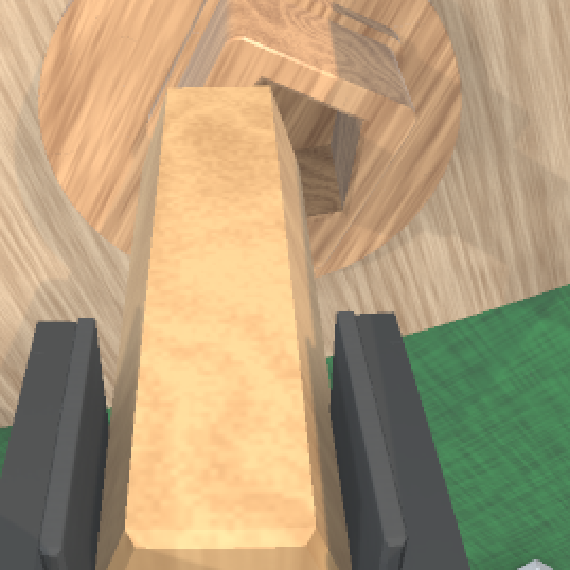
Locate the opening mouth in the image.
(279, 163)
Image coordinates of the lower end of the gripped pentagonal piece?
(219, 143)
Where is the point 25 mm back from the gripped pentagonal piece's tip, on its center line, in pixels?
(220, 234)
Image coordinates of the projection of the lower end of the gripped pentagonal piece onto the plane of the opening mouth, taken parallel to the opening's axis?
(220, 142)
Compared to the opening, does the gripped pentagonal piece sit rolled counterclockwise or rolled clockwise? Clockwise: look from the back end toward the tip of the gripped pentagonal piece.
counterclockwise
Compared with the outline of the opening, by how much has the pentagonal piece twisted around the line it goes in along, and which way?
Anticlockwise, 26°.
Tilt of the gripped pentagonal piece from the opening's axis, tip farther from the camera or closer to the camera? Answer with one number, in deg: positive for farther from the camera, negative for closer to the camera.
0
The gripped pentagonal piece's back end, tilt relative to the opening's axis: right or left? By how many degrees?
1 deg right
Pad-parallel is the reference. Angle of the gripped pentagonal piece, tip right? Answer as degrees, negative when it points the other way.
1
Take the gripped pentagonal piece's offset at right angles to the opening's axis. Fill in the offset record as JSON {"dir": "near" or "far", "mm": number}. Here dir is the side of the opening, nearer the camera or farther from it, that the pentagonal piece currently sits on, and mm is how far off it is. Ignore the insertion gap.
{"dir": "near", "mm": 5}
